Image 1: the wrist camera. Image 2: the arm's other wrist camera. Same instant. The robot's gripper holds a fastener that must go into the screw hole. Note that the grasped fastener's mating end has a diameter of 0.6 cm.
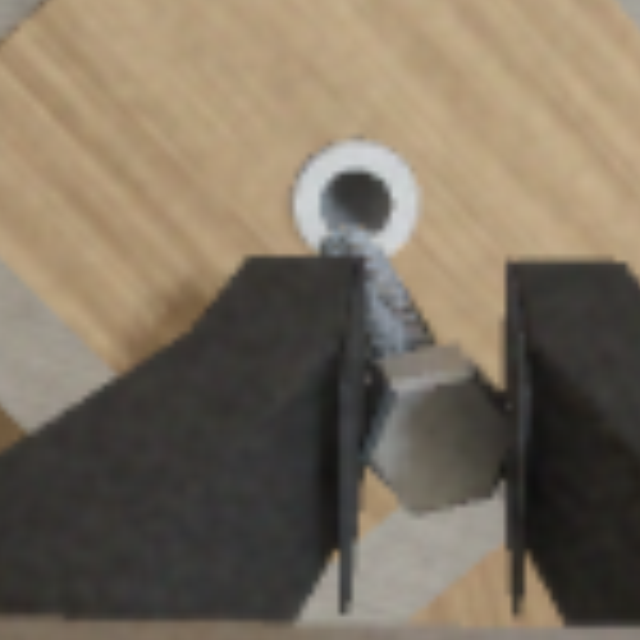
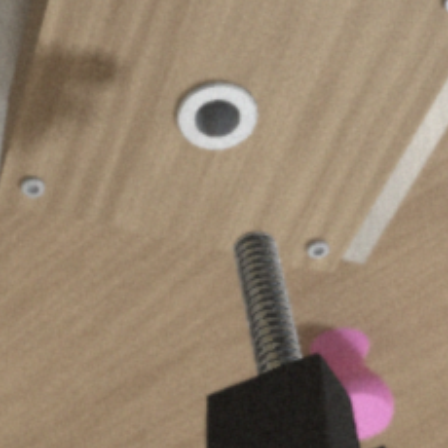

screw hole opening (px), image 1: (355, 205)
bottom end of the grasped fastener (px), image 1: (348, 259)
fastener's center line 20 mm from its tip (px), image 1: (385, 330)
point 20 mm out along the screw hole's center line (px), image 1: (358, 259)
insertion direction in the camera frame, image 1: [-0.06, -0.30, 0.95]
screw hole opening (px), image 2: (217, 118)
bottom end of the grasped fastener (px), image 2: (254, 243)
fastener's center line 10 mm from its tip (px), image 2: (266, 302)
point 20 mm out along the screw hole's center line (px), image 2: (227, 199)
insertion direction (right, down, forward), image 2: [-0.03, -0.68, 0.73]
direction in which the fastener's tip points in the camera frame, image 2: [-0.10, -0.76, 0.65]
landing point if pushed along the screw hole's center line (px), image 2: (234, 104)
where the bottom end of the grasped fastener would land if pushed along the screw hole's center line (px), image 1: (345, 170)
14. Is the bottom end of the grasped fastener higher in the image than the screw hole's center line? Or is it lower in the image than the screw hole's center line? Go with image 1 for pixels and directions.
higher
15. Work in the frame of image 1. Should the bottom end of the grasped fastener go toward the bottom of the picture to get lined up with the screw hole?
yes
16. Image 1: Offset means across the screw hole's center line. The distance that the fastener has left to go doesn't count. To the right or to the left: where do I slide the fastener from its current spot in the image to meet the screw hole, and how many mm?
To the right, 1.0 mm
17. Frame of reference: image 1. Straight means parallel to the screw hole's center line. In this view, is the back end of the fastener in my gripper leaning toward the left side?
No
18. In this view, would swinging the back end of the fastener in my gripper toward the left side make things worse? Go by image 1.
No
